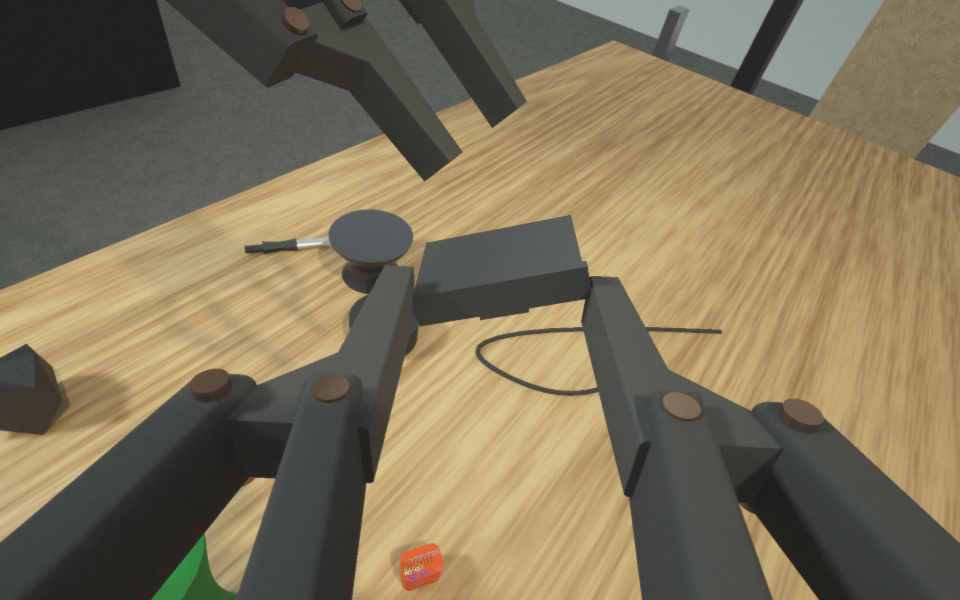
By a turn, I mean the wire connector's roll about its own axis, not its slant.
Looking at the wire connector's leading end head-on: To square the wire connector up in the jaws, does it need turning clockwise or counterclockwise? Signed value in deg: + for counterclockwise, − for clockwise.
16

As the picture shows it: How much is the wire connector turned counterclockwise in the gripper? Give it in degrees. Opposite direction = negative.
16
